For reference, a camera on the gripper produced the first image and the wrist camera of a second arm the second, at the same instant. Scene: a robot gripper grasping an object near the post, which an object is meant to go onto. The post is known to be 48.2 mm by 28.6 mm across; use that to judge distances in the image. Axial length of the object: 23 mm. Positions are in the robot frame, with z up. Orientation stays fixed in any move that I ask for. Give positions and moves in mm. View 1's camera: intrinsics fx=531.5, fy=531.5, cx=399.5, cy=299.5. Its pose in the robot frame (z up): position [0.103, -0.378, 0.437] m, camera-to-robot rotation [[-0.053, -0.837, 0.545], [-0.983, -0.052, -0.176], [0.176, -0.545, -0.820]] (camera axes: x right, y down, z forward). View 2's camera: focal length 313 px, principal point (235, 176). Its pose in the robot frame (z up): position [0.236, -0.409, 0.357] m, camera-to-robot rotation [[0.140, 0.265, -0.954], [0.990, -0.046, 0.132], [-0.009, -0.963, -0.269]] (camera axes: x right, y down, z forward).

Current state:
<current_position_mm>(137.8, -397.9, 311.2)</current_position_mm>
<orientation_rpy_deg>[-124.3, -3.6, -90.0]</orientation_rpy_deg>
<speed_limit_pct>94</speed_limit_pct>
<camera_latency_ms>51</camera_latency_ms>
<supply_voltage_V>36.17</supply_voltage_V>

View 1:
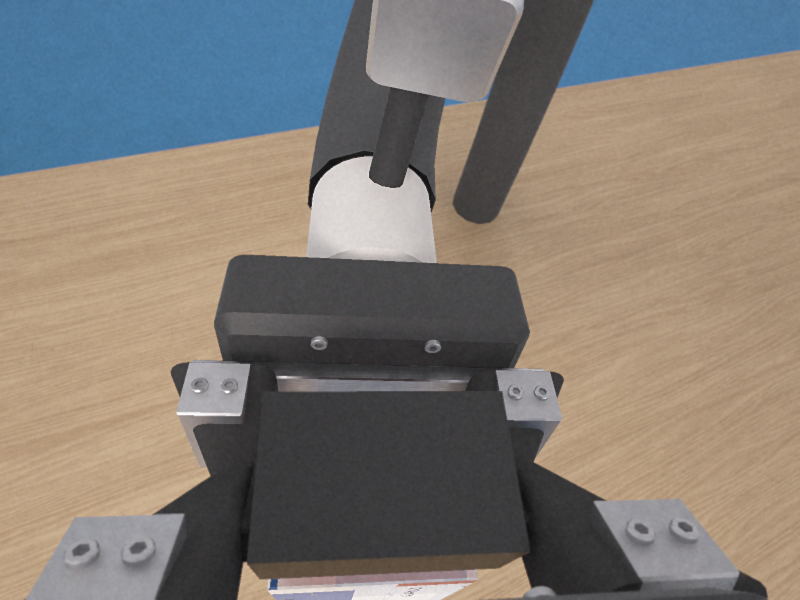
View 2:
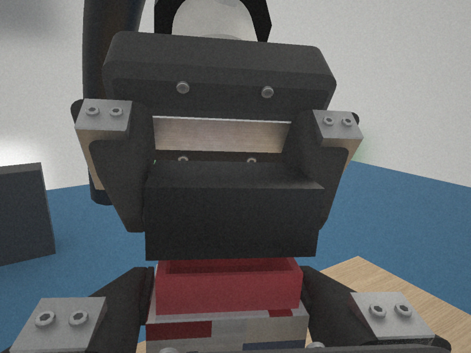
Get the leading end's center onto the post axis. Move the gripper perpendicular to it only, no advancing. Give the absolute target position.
(138.2, -397.9, 311.2)
